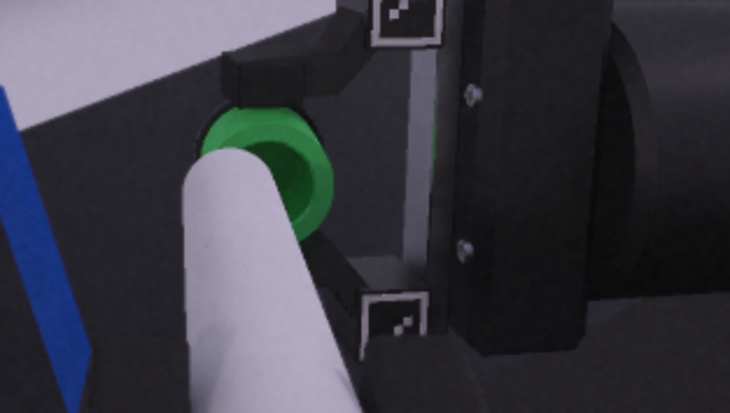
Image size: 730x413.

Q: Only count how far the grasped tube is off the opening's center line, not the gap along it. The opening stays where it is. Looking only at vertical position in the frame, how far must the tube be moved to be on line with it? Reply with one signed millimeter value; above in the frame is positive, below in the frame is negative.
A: -1.6 mm
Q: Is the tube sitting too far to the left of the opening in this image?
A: Yes
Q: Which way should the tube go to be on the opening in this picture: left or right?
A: right
